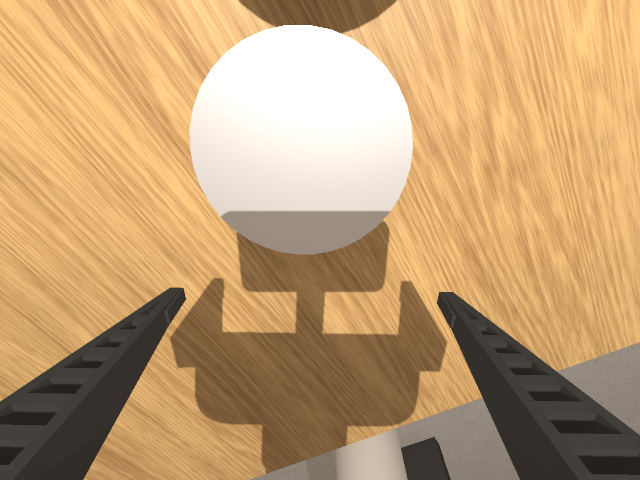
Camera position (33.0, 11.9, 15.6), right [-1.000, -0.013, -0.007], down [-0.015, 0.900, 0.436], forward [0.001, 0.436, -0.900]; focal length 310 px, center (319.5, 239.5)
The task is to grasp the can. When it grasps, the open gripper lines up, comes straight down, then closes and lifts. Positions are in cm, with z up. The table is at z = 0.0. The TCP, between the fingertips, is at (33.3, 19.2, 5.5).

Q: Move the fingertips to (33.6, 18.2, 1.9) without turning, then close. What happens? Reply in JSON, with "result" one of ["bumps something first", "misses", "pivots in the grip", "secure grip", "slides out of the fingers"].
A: {"result": "slides out of the fingers"}

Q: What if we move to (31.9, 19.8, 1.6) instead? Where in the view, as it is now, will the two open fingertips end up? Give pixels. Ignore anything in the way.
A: (243, 258) and (435, 261)

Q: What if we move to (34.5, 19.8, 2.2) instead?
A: (189, 262) and (388, 265)

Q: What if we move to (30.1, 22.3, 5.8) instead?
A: (268, 357) and (501, 360)

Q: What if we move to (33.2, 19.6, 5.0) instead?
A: (193, 294) and (433, 297)

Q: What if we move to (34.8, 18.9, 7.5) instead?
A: (113, 320) and (413, 325)

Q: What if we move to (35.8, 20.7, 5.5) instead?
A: (129, 321) and (369, 325)
